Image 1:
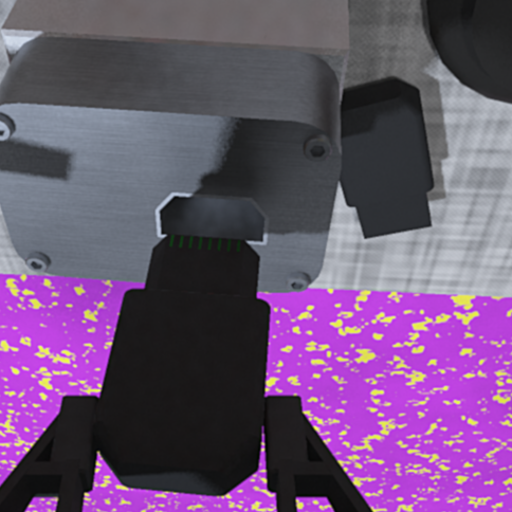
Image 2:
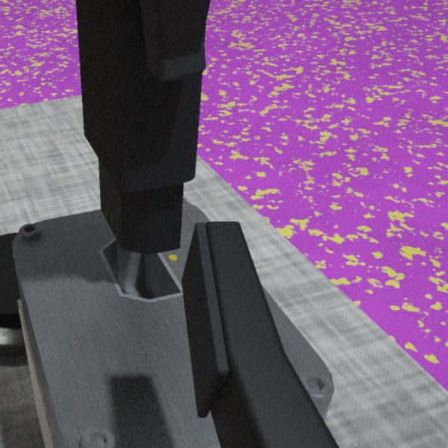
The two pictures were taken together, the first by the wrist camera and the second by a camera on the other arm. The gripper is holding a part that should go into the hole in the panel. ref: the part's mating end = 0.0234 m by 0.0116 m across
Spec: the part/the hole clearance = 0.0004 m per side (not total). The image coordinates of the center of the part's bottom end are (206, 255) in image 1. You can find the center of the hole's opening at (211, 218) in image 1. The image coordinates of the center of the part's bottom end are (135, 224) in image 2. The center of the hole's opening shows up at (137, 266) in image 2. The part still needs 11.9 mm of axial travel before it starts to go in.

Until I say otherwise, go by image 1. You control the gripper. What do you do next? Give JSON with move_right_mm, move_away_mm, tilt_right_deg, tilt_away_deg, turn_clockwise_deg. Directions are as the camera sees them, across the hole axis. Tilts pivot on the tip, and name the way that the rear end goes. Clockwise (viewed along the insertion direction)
{"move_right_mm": 0.1, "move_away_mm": 0.3, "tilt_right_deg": 0, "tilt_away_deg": 0, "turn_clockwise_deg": 0}
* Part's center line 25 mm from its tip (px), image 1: (192, 347)
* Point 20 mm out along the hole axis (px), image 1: (202, 284)
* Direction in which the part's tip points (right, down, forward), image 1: [0.10, -0.79, 0.61]
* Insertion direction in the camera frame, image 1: [0.10, -0.79, 0.61]
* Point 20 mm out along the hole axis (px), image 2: (137, 192)
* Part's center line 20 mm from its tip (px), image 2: (135, 142)
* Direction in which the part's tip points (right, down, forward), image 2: [0.06, 0.79, 0.61]
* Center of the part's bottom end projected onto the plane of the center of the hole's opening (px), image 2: (135, 266)
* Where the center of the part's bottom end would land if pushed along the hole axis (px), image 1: (211, 217)
